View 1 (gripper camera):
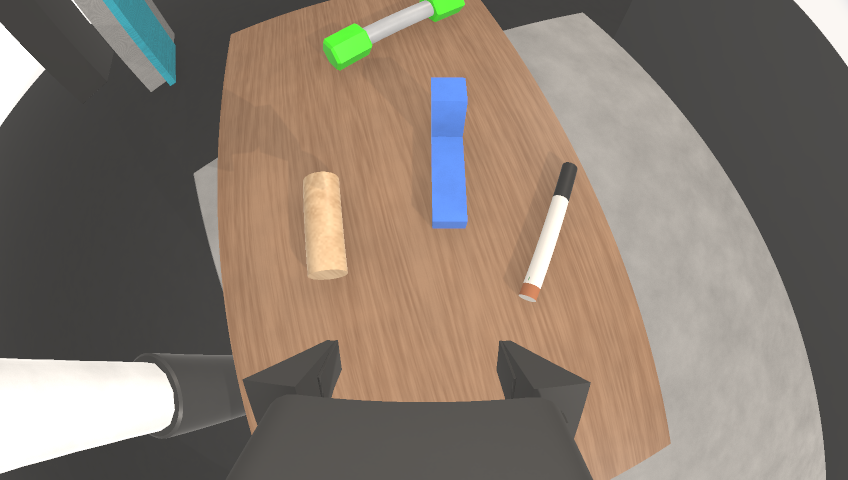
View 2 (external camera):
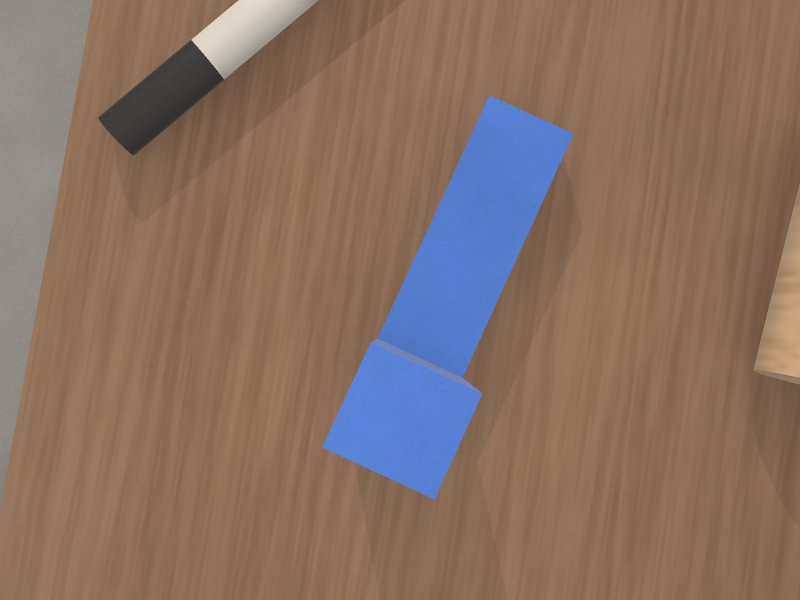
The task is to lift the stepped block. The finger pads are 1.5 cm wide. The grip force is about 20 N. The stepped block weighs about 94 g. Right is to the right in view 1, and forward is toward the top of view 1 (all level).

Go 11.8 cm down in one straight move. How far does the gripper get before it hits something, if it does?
All the way
